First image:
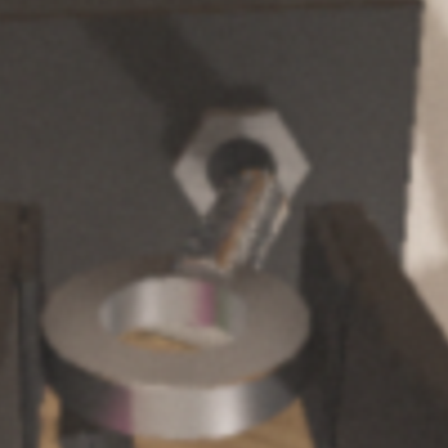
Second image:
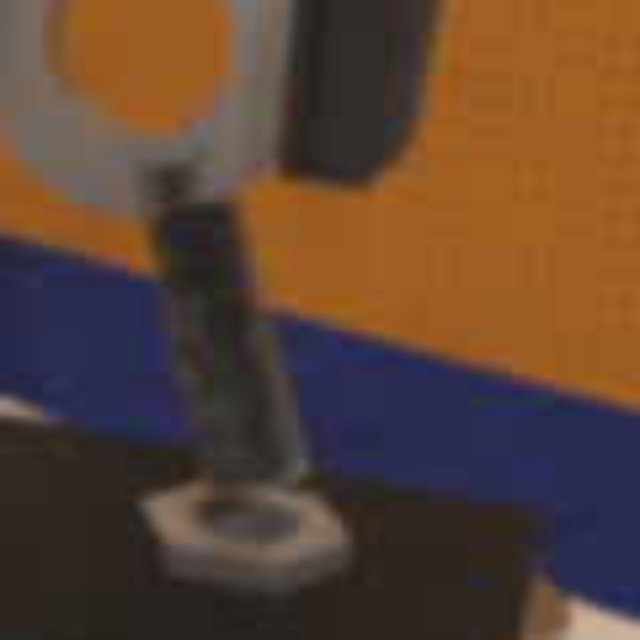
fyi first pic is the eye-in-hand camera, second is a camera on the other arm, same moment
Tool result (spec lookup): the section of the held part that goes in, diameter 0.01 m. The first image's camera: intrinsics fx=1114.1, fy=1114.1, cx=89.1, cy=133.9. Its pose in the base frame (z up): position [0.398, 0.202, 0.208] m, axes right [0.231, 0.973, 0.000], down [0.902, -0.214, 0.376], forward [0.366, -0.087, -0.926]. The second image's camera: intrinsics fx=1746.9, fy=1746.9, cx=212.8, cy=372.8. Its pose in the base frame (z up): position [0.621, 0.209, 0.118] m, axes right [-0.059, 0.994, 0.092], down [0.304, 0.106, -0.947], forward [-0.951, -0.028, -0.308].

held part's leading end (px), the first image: x=255, y=199
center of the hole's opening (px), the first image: x=241, y=170
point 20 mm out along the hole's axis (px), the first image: x=260, y=231
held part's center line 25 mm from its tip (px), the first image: x=211, y=274
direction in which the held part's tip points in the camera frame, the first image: [0.35, -0.33, 0.88]
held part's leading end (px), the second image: x=258, y=482
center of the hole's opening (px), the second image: x=245, y=519
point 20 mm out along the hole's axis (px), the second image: x=266, y=314
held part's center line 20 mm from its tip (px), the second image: x=205, y=270
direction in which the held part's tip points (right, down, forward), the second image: [0.24, 0.95, 0.18]
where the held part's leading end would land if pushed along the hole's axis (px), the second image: x=253, y=531
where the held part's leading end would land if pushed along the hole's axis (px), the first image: x=250, y=185
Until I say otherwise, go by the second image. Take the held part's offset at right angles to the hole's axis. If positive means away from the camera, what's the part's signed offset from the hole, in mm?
-2.7 mm
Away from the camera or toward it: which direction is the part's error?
Toward the camera.
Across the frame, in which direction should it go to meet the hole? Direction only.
left
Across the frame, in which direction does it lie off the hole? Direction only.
right
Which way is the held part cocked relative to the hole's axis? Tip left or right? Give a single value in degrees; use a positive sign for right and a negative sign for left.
20
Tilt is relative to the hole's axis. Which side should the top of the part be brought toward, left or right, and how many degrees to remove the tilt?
Right, 20°
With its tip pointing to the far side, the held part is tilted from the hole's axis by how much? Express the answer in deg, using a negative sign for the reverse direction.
-6
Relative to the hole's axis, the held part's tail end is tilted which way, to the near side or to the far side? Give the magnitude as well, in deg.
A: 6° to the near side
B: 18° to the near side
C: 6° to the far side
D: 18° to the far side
C
